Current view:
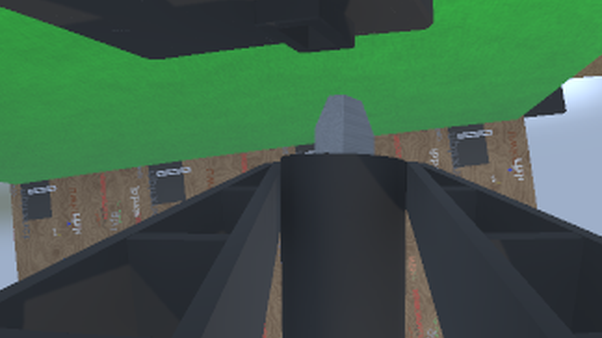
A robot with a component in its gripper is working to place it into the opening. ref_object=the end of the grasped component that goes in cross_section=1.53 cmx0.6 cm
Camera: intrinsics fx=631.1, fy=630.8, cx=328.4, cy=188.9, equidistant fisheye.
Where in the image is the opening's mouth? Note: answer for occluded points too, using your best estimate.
(308, 37)
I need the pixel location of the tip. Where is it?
(345, 98)
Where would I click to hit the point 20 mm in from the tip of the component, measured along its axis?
(345, 200)
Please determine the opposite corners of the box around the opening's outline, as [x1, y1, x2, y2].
[276, 25, 336, 49]
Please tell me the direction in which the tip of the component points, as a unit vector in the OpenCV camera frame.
[0.00, -1.00, 0.04]
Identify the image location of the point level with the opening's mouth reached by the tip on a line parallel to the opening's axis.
(345, 40)
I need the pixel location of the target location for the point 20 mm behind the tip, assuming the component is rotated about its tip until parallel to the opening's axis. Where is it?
(346, 200)
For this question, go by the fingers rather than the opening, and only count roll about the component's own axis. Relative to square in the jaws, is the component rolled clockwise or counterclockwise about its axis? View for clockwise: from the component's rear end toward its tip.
counterclockwise
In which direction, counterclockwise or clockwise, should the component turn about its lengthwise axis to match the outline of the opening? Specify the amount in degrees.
7° clockwise
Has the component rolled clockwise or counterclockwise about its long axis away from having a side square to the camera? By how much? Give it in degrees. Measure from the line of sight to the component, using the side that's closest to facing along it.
25° counterclockwise
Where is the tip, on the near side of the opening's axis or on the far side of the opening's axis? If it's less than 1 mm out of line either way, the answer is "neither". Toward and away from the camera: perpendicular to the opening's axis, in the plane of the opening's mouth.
far side
